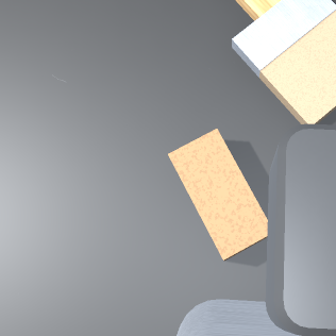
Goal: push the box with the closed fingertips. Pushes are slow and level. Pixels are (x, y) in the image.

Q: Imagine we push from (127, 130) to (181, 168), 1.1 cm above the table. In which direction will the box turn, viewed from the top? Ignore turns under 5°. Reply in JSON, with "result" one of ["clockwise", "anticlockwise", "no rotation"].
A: {"result": "no rotation"}
